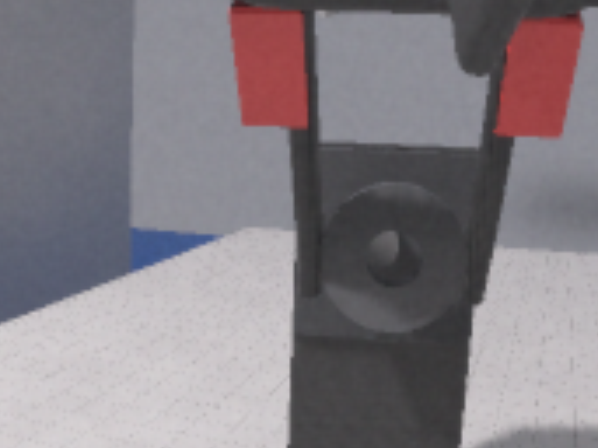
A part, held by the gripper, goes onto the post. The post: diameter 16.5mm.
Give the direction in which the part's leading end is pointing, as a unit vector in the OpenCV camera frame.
[0.16, -0.08, 0.98]
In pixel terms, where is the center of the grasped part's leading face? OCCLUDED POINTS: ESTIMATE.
(393, 253)
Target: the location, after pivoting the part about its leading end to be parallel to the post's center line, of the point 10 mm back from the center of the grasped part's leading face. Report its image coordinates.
(393, 258)
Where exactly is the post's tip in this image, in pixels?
(373, 246)
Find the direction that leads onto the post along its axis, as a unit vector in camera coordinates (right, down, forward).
[0.16, -0.11, 0.98]
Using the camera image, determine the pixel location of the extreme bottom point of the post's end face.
(373, 270)
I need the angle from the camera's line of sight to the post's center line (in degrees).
10 deg
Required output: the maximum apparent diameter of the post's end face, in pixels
50 px
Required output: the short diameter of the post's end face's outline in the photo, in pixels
49 px
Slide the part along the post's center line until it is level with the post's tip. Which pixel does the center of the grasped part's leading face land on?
(393, 247)
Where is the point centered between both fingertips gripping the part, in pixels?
(392, 277)
